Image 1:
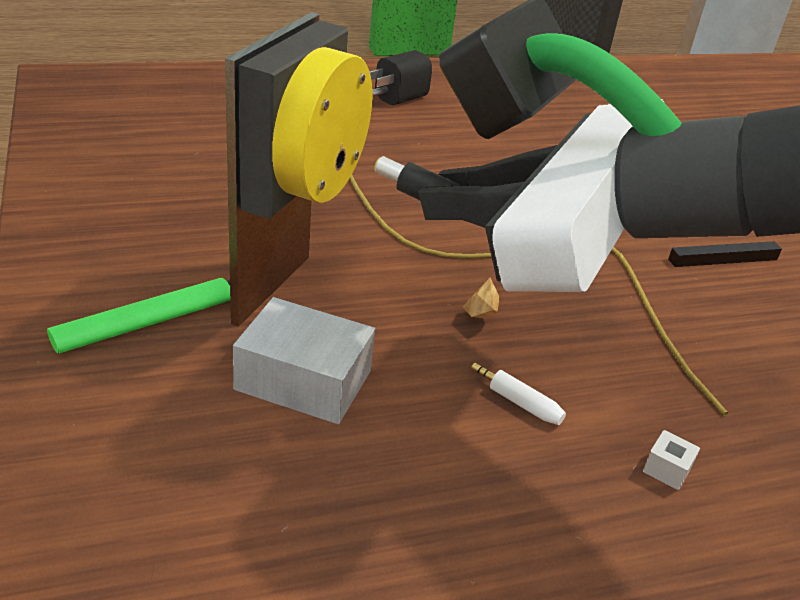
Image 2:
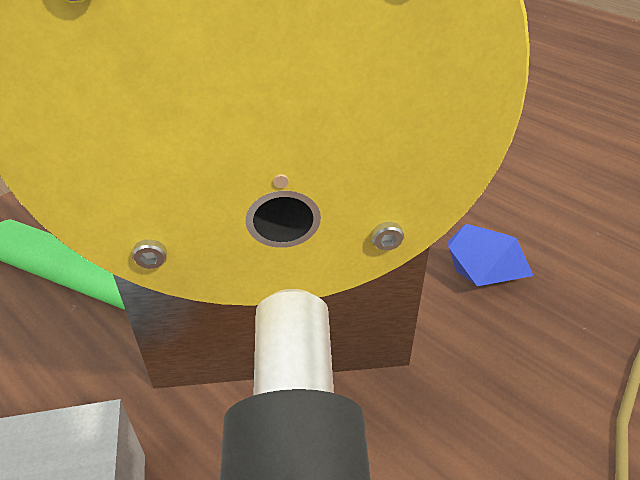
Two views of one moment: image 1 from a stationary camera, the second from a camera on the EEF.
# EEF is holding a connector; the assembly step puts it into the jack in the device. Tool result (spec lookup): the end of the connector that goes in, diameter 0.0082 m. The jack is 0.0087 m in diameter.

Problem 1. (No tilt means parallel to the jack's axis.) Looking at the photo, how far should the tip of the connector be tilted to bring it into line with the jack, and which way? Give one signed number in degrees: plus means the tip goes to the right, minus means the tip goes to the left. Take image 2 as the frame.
-3°
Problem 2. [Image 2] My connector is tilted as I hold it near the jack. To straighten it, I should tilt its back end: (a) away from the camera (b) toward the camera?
b
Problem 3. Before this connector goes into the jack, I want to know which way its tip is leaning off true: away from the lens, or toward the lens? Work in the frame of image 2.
Toward the lens
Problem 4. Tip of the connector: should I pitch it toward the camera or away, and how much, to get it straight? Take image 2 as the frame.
Away, 7°
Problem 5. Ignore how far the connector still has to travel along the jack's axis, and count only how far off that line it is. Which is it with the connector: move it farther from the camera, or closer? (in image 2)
Move it farther from the camera, 3.6 mm.
